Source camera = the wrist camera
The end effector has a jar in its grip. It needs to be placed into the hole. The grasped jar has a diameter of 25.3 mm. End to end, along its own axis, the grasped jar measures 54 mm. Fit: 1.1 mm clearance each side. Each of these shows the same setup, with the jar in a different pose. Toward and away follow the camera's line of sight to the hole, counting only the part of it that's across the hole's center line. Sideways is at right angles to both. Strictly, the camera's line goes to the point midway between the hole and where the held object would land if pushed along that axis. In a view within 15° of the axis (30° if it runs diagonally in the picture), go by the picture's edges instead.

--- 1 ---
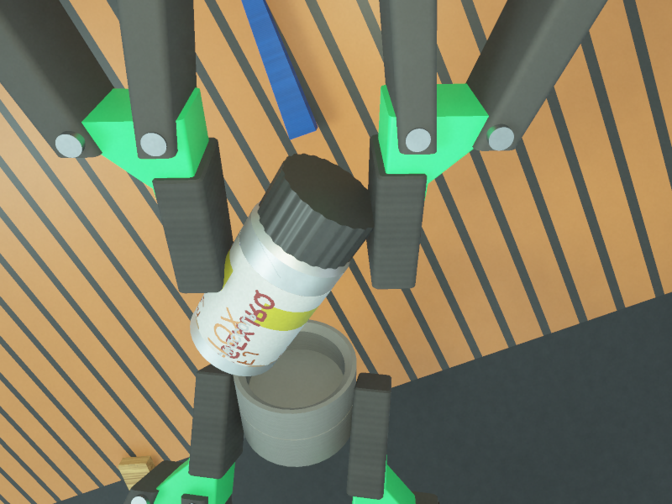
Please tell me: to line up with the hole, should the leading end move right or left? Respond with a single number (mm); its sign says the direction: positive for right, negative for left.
16

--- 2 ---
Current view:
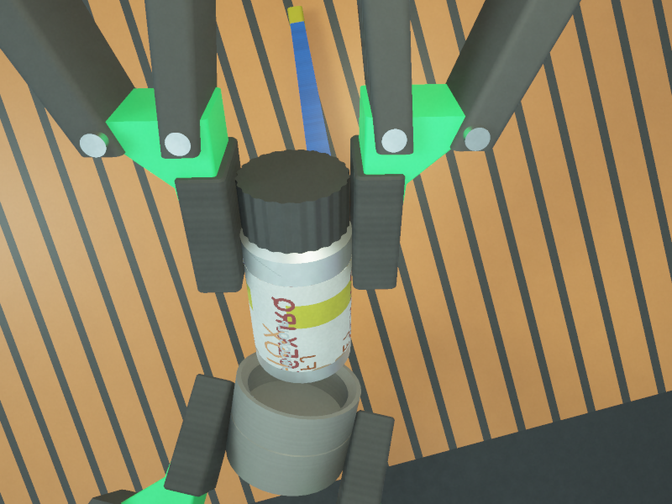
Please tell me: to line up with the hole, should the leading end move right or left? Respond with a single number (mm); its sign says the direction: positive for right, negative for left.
0

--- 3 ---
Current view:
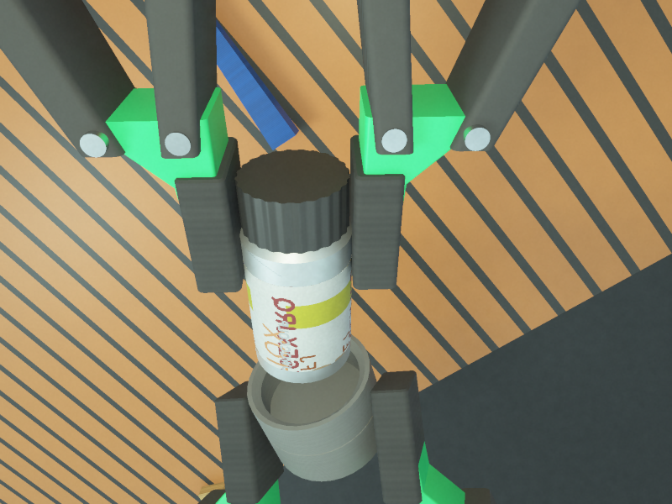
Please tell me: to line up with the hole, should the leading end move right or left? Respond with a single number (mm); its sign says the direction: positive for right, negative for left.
-2

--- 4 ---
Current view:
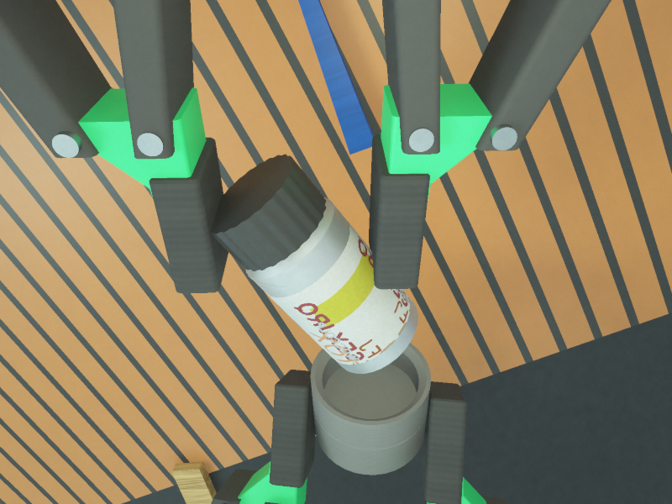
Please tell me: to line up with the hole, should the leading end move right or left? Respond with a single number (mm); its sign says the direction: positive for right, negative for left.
-2

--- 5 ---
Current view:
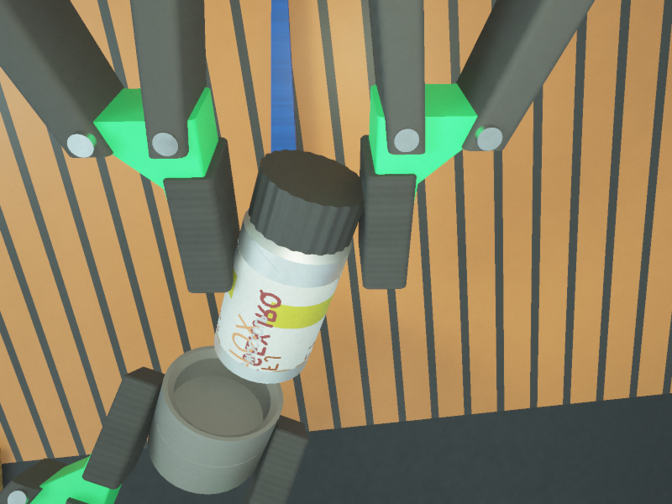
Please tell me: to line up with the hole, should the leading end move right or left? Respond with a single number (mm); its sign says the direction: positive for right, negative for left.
-5

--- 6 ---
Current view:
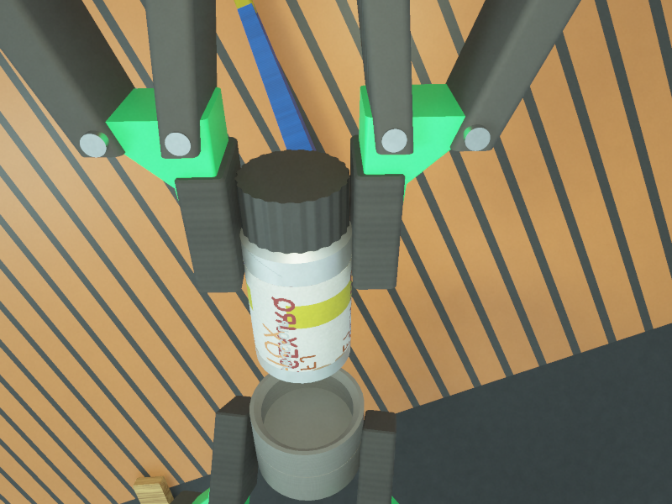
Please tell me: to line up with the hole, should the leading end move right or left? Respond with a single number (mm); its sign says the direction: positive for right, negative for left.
0

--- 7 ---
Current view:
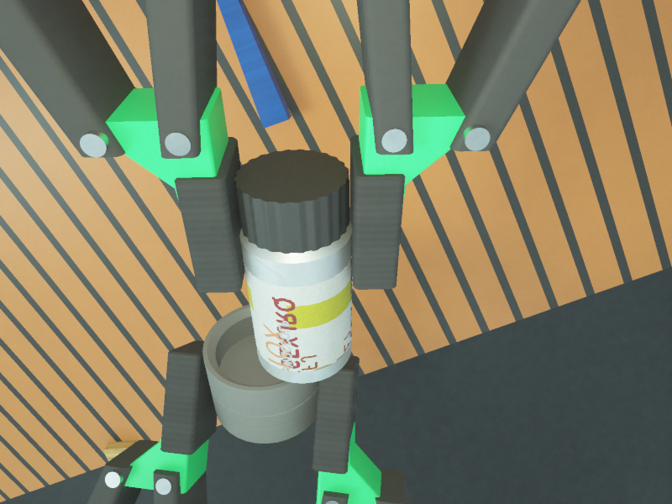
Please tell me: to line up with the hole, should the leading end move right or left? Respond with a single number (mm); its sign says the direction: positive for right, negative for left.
-11

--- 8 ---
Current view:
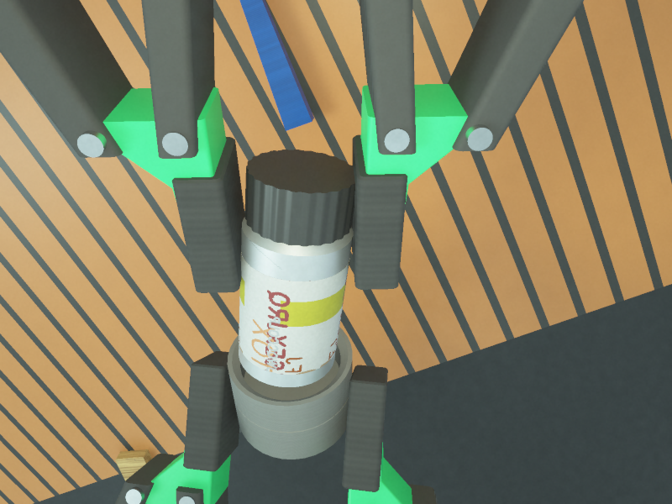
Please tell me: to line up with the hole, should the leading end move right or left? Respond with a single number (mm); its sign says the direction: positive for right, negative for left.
1
